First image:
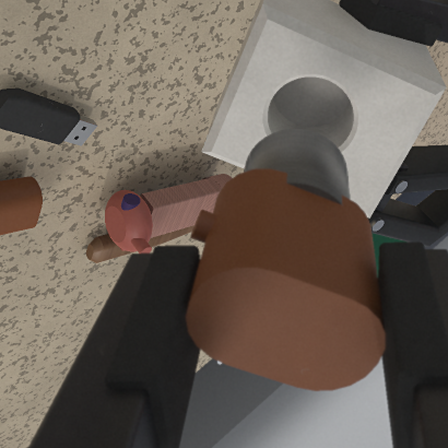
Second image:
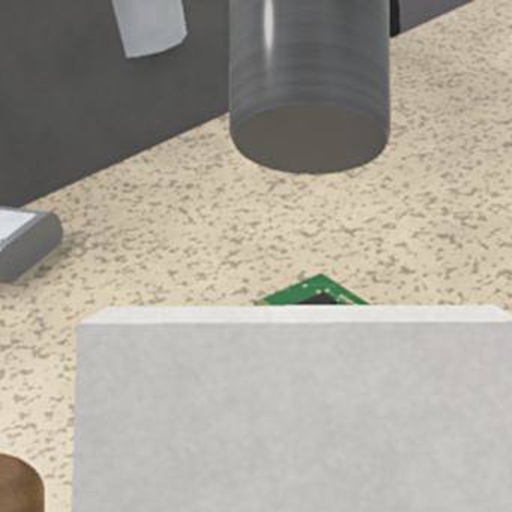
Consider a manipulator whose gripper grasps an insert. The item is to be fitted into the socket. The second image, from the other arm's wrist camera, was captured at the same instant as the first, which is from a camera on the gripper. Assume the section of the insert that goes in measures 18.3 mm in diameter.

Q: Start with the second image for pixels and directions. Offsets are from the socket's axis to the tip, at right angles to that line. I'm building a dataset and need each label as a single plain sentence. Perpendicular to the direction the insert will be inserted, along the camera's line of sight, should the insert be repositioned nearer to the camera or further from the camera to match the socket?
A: It should be repositioned nearer to the camera.
